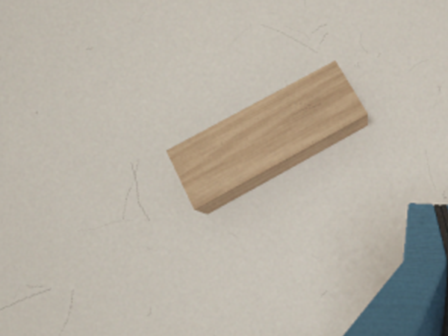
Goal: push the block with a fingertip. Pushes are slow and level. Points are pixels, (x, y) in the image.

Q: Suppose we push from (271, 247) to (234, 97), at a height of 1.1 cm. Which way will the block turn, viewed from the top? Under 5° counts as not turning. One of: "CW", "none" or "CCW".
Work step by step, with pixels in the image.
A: In the image, it goes mostly up.
The center of mass is at (271, 137).
The push's line passes left of the center of mass.
Pushing up, left of the center of mass, turns it clockwise.
Answer: CW
